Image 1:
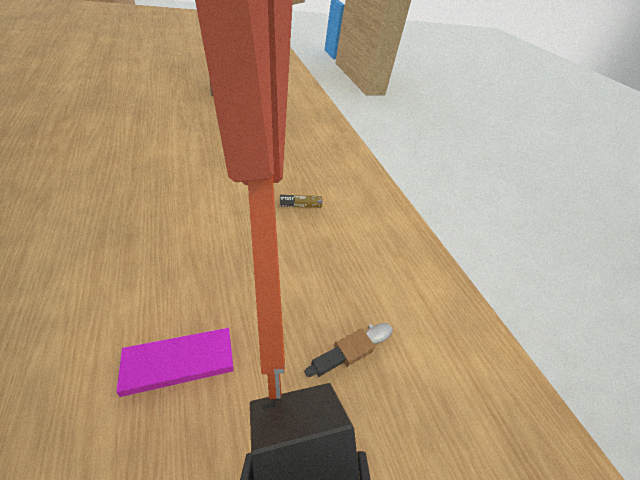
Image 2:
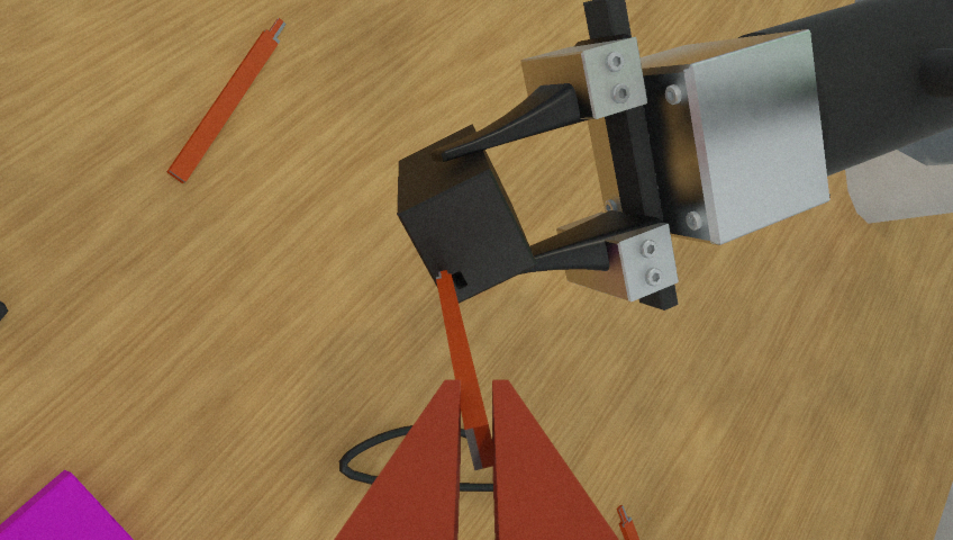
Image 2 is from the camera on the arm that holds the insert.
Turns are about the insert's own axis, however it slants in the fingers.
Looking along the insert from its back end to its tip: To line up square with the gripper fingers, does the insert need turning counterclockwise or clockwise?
Clockwise
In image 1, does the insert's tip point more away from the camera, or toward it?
Away
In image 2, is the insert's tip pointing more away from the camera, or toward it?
Away
